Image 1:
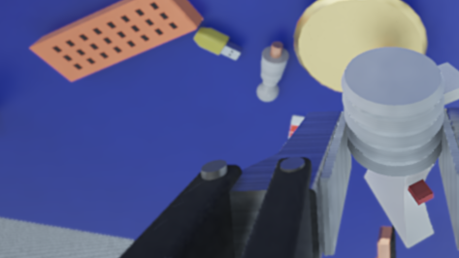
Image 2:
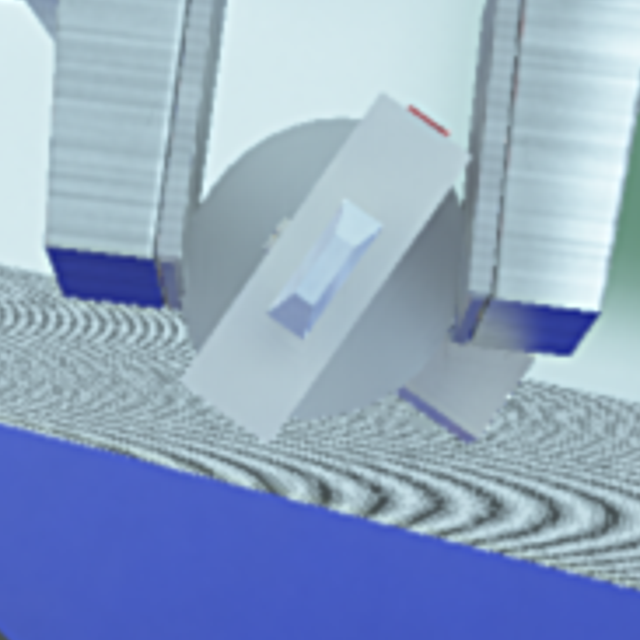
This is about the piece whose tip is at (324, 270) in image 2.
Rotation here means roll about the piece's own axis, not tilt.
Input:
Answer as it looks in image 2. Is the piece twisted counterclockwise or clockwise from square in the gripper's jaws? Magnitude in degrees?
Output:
clockwise, 28 deg
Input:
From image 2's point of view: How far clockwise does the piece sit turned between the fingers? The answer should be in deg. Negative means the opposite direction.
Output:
28
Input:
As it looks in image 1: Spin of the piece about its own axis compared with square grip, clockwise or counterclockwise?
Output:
counterclockwise
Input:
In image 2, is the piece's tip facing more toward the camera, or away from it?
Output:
toward
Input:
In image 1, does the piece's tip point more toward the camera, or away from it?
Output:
away
